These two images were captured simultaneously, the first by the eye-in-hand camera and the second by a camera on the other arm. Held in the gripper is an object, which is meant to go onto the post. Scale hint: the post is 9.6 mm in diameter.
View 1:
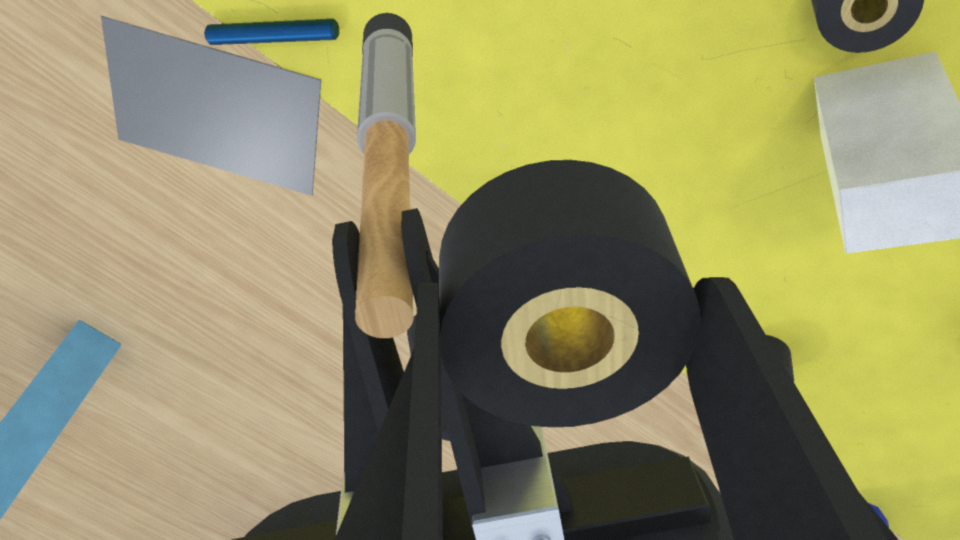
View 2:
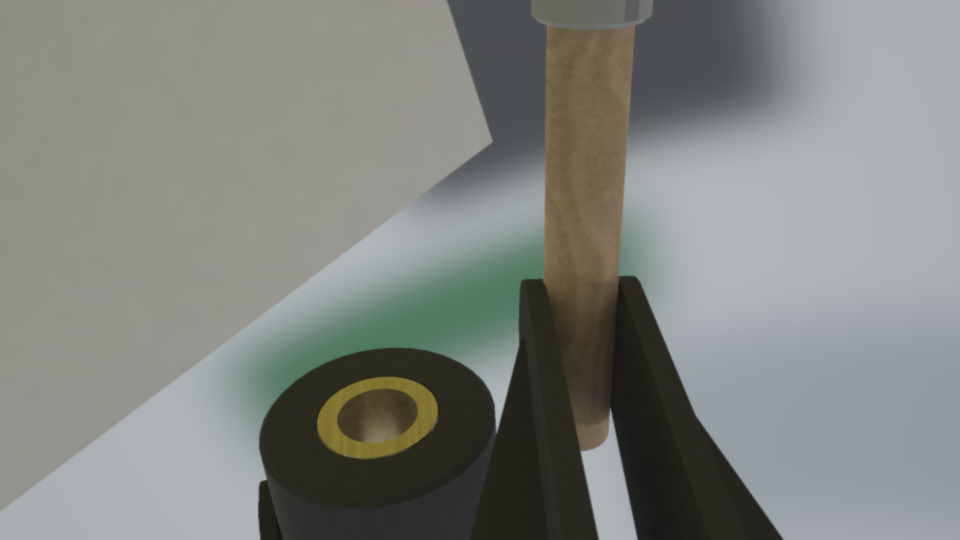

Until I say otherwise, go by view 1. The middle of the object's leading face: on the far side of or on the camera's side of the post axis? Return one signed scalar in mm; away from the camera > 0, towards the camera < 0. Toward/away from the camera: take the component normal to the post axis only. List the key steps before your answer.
Leading end at (553, 256), post at (384, 317)
Gap along the axis ≈ 1.5 mm
Pushed straight on, it lands at (552, 251)
Its miss has a component of 47.9 px towards the camera
Scale that way ≈ 4.67 px/mm
Offset = 47.9 / 4.67 = 10.3 mm
Answer: -10.3

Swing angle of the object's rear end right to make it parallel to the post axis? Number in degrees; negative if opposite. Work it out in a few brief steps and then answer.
Leading end at (553, 256)
10 mm back along its center line: (561, 297)
If it were straight, that would be at (564, 299)
The difference has a component of 2.6 px left
At about 6.8 px/mm, that's 2.6 / 6.8 = 0.4 mm
Its rear end leans asin(0.4 / 10) = 2° that way, so its leading end points right
Answer: 2

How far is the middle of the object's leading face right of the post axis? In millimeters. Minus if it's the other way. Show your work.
Leading end at (553, 256), post at (384, 317)
Gap along the axis ≈ 1.5 mm
Pushed straight on, it lands at (552, 251)
Its miss has a component of 173.8 px right
Scale that way ≈ 6.18 px/mm
Offset = 173.8 / 6.18 = 28.1 mm
Answer: 28.1

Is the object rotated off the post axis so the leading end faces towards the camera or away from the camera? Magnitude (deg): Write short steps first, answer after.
If it were straight, the object would be seen about 40° from end-on
It's seen about 38° from end-on
Its rear end leans 40 - 38 = 2° towards the camera, so its leading end points away from the camera
Answer: 2 degrees away

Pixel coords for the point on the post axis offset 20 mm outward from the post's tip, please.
(383, 410)

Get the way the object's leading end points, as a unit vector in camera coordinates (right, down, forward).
[-0.04, -0.61, 0.79]

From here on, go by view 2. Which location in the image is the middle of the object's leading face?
(377, 414)

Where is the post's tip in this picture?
(575, 429)

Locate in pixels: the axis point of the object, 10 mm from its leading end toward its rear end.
(385, 462)

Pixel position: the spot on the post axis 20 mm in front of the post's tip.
(571, 529)

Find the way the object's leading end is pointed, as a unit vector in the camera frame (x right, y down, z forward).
[-0.06, -0.86, -0.51]

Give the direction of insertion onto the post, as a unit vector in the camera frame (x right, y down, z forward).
[-0.03, -0.88, -0.47]

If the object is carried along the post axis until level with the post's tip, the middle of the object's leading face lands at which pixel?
(376, 406)
